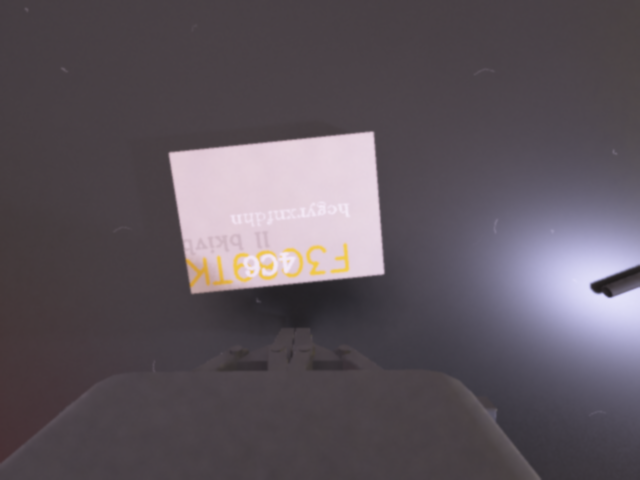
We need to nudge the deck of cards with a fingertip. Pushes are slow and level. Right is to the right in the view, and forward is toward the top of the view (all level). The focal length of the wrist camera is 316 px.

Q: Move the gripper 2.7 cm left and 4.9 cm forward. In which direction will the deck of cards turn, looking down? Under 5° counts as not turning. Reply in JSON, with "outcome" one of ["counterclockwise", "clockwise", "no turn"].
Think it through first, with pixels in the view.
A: The push goes from (295, 337) to (231, 231).
In the view, it goes mostly up.
The center of mass is at (281, 214).
The push's line passes left of the center of mass.
Pushing up, left of the center of mass, turns it clockwise.
Answer: {"outcome": "clockwise"}
